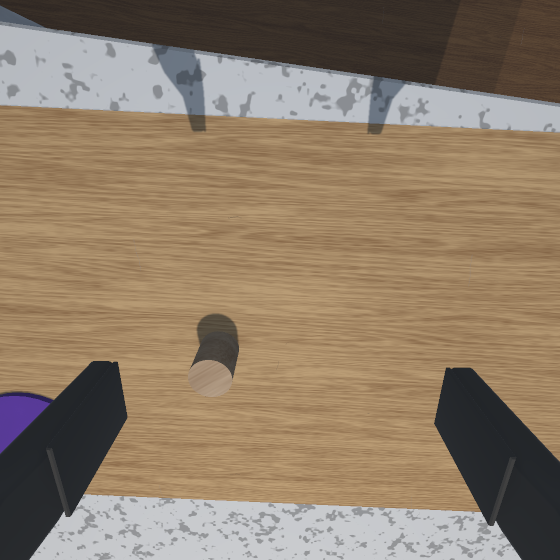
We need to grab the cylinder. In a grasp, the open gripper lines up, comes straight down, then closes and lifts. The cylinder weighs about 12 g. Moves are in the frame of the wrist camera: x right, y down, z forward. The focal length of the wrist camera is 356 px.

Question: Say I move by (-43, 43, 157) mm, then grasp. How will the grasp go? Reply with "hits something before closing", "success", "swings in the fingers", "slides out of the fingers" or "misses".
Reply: slides out of the fingers

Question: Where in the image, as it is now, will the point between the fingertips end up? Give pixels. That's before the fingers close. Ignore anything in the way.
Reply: (218, 382)
